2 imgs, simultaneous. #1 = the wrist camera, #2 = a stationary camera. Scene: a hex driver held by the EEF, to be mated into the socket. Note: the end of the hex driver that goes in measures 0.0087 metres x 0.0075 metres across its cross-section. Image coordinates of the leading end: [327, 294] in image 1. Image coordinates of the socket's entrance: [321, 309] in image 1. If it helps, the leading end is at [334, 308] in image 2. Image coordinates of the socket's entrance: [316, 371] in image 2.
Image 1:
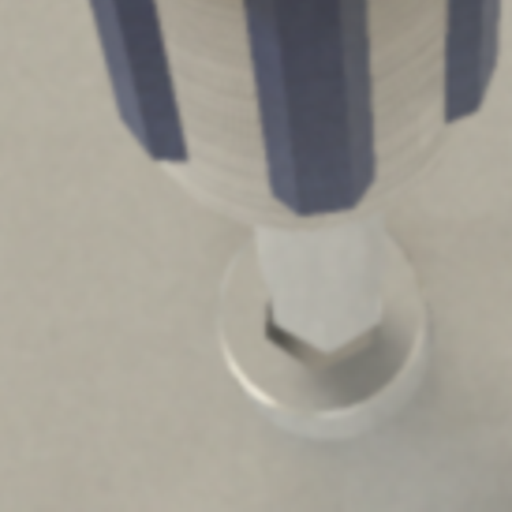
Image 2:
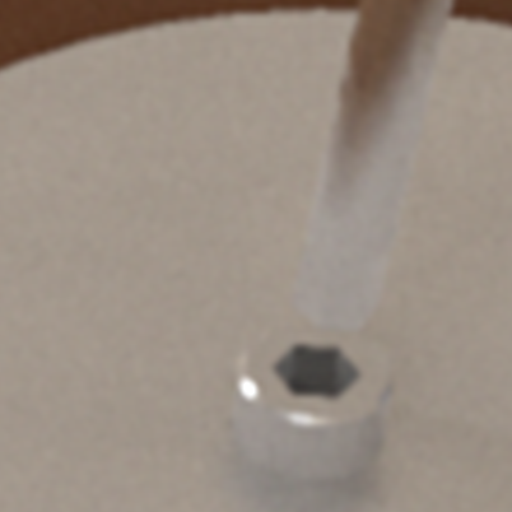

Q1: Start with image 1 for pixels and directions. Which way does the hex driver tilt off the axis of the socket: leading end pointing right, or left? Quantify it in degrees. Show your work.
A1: Leading end at [327, 294]
50 mm back along its center line: [305, 77]
If it were straight, that would be at [252, 90]
The difference has a component of 52.3 px right
At about 16.98 px/mm, that's 52.3 / 16.98 = 3.1 mm
Its top leans asin(3.1 / 50) = 4° that way, so its leading end points left
=> Left, 4 deg
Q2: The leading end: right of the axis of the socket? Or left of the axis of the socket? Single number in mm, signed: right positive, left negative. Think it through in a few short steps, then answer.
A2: Leading end at [327, 294], socket at [321, 309]
Gap along the axis ≈ 9.8 mm
Pushed straight in, it lands at [339, 326]
Its miss has a component of 18.2 px right
Scale that way ≈ 13.47 px/mm
Offset = 18.2 / 13.47 = 1.4 mm
=> 1.4
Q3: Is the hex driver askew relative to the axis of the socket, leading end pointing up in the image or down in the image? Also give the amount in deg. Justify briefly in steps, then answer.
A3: Leading end at [327, 294]
50 mm back along its center line: [305, 77]
If it were straight, that would be at [252, 90]
The difference has a component of 12.1 px up in the image
At about 16.63 px/mm, that's 12.1 / 16.63 = 0.7 mm
Its top leans asin(0.7 / 50) = 1° that way, so its leading end points down in the image
=> Down, 1 deg
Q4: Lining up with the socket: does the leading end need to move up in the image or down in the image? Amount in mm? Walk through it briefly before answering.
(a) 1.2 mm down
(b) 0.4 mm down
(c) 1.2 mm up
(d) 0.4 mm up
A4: Leading end at [327, 294], socket at [321, 309]
Gap along the axis ≈ 9.8 mm
Pushed straight in, it lands at [339, 326]
Its miss has a component of 16.5 px down in the image
Scale that way ≈ 13.61 px/mm
Offset = 16.5 / 13.61 = 1.2 mm
=> c
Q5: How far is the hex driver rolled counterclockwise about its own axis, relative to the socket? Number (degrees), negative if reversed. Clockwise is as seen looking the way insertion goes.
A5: 6
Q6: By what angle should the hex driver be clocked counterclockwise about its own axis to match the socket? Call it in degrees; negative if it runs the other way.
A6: -6
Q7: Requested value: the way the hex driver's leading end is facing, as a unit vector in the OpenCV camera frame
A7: [0.01, 0.48, 0.88]
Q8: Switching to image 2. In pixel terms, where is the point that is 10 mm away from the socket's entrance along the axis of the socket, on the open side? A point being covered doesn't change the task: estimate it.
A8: [327, 296]
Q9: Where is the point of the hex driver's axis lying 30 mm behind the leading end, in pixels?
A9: [387, 78]
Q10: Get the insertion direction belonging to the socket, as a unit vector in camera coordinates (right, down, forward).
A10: [0.03, 0.70, 0.71]
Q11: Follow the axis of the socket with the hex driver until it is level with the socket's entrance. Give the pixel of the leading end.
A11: [323, 382]
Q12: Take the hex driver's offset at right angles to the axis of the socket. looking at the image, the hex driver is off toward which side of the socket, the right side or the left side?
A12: the right side
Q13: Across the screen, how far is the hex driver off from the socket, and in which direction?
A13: 0.8 mm to the right
